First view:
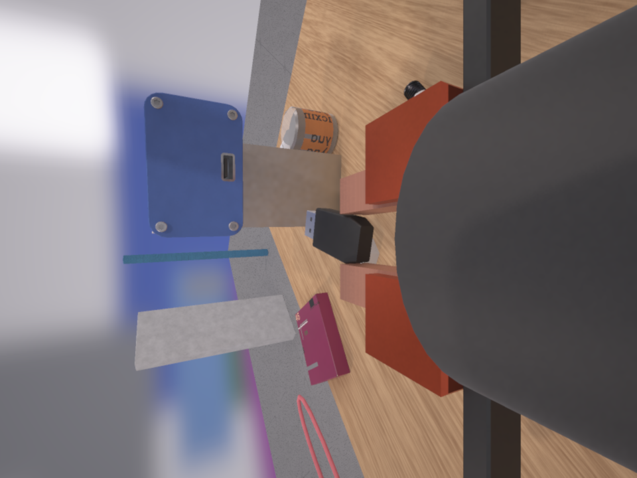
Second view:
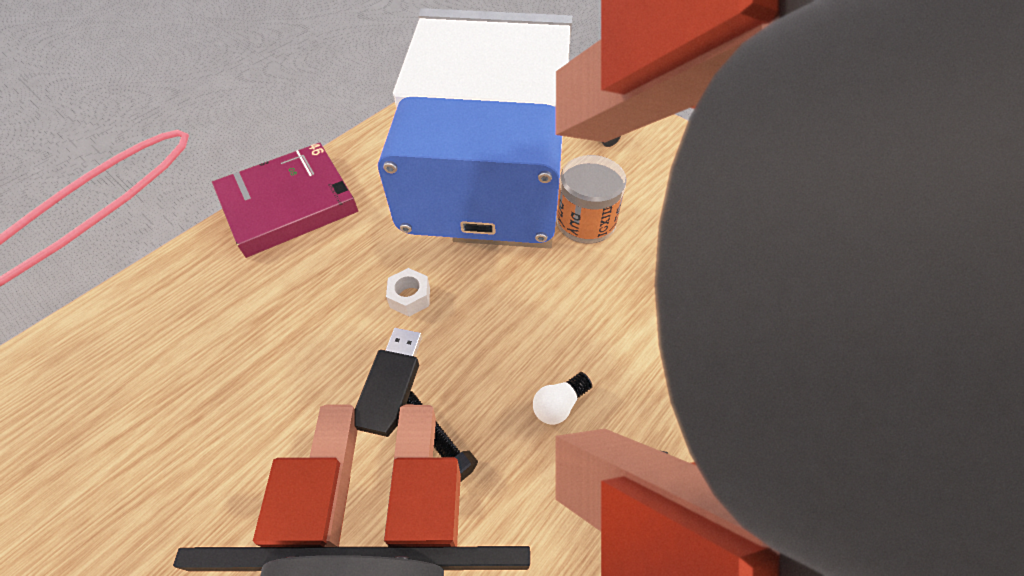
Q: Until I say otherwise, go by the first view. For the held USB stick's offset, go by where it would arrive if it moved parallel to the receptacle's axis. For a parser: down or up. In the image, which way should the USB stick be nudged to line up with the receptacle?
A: up
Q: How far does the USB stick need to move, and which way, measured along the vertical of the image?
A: 32.9 mm toward the top
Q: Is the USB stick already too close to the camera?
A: No
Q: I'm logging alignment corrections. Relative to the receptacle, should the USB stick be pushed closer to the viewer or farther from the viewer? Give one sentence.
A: It should be pushed closer to the viewer.
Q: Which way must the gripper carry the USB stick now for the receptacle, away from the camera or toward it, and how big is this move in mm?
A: Toward the camera, 26.3 mm.
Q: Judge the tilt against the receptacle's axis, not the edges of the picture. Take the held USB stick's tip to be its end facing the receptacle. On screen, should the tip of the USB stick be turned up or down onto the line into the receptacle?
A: down
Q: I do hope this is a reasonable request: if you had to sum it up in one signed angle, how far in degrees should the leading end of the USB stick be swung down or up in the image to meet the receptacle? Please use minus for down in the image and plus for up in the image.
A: -7°
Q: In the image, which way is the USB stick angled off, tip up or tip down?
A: Tip up
